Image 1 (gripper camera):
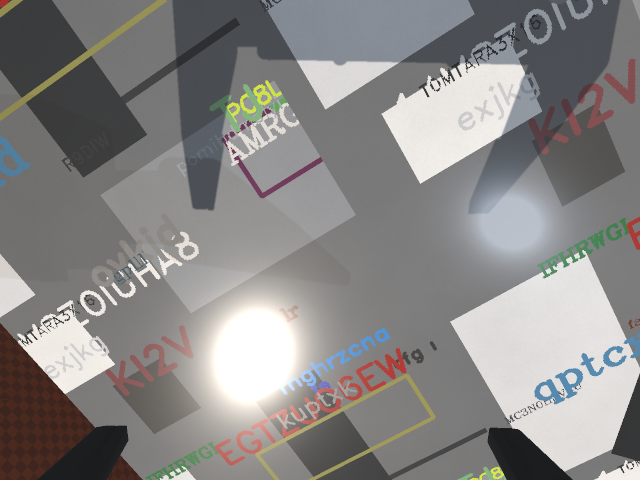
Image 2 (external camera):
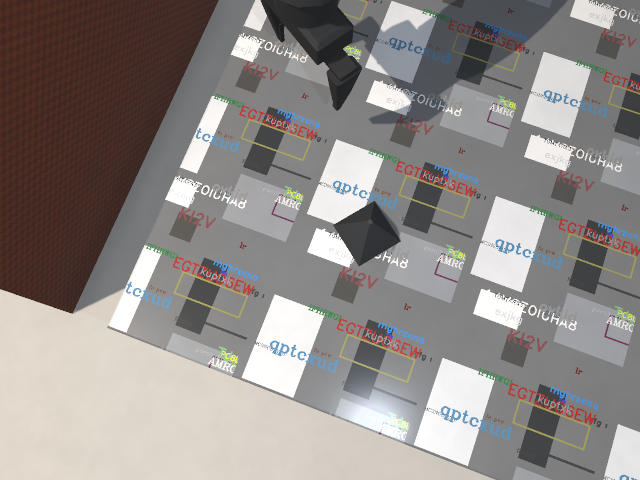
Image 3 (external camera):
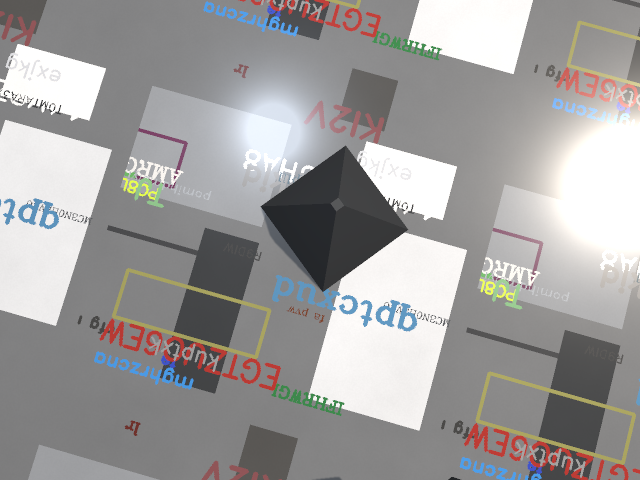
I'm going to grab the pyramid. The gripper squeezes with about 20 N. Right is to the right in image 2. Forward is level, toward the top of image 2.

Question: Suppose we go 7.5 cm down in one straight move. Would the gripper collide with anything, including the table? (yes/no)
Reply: yes
